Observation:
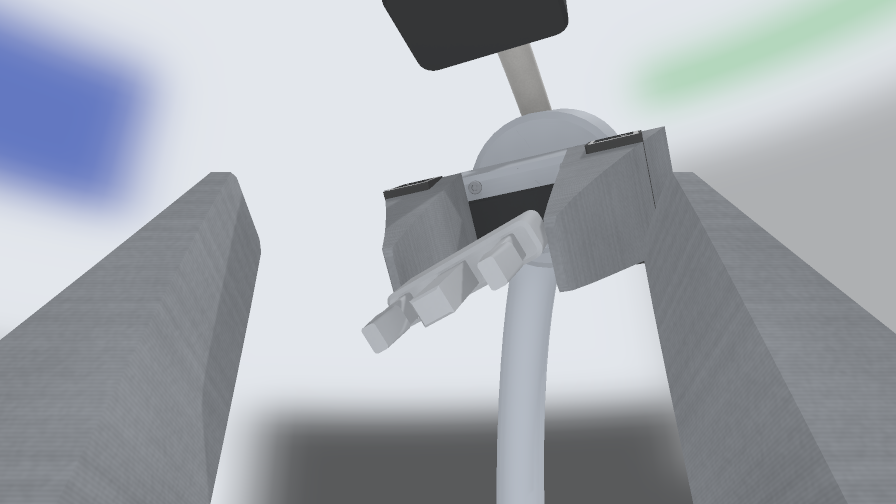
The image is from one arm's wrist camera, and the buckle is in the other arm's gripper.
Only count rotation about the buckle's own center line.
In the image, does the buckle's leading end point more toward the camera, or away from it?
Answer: Toward
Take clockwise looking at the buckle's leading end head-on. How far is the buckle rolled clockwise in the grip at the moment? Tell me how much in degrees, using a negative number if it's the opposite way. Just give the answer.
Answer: -18.8
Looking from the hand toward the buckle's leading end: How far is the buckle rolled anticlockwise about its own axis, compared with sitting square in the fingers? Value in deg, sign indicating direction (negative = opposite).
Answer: -18.8
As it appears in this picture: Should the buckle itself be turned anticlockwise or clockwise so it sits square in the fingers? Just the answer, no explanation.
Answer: Clockwise
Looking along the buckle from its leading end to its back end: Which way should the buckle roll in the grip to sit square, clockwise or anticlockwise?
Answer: Clockwise
